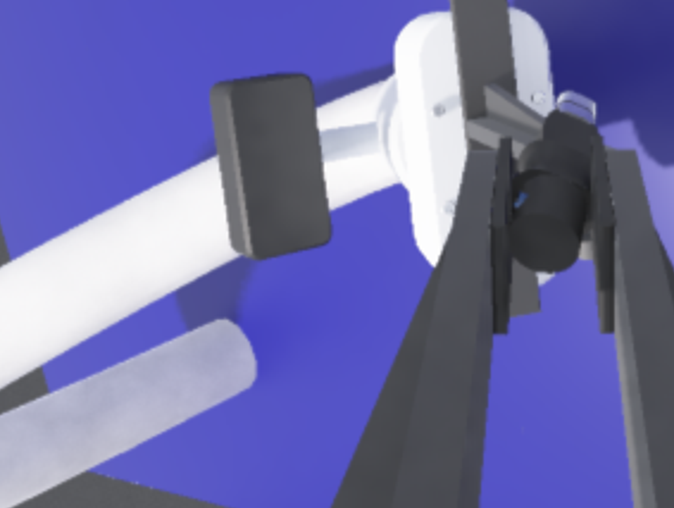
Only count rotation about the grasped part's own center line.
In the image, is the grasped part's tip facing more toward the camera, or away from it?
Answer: Away
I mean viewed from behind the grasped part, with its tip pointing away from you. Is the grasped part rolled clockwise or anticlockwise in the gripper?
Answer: Clockwise
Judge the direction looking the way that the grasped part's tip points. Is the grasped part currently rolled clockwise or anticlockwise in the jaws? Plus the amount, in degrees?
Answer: 23° clockwise
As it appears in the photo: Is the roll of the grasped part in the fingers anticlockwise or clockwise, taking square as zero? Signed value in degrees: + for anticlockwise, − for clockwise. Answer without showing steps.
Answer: -23
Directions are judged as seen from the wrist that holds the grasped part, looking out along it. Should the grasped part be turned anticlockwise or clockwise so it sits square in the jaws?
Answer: Anticlockwise
